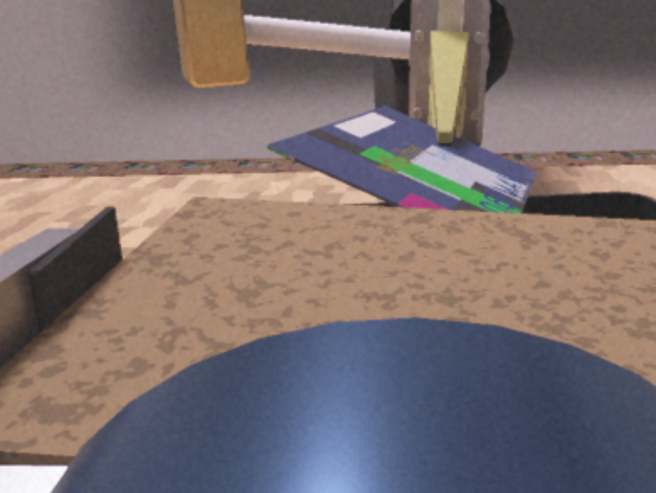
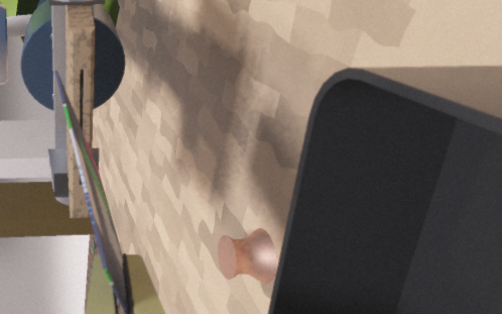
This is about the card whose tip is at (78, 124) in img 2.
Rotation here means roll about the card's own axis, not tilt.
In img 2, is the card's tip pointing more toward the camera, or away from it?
Away
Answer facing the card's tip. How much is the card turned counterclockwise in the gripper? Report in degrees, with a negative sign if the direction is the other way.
-18
